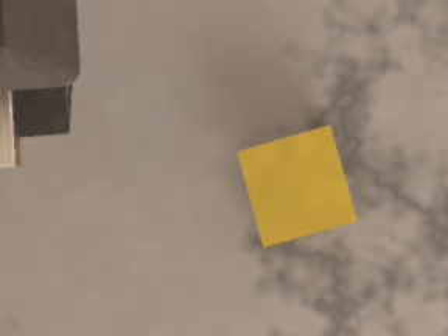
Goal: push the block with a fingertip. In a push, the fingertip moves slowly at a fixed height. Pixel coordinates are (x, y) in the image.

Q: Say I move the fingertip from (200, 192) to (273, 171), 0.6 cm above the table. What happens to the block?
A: It slides, and turns clockwise by about 10° (seen from above).

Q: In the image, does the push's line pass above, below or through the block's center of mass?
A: Above it

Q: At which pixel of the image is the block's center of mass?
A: (298, 185)

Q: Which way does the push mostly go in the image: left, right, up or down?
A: right
